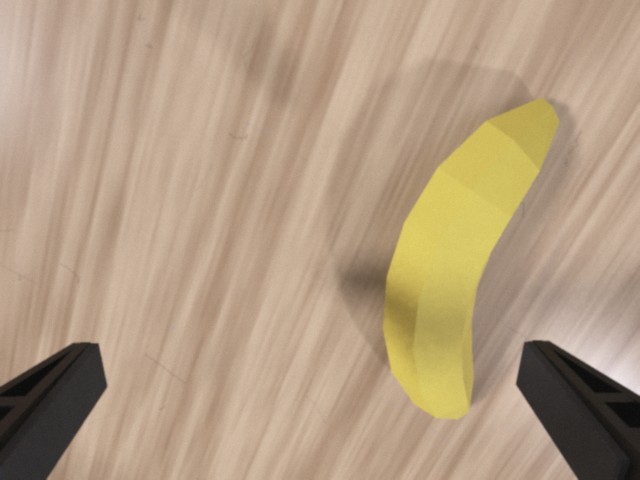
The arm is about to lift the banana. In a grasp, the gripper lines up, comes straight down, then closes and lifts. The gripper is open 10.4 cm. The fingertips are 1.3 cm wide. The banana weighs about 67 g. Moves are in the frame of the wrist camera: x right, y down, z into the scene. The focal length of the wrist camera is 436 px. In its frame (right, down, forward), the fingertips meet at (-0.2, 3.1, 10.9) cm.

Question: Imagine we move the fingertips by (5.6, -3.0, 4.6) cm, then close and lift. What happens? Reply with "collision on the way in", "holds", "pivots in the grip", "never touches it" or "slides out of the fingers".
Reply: holds
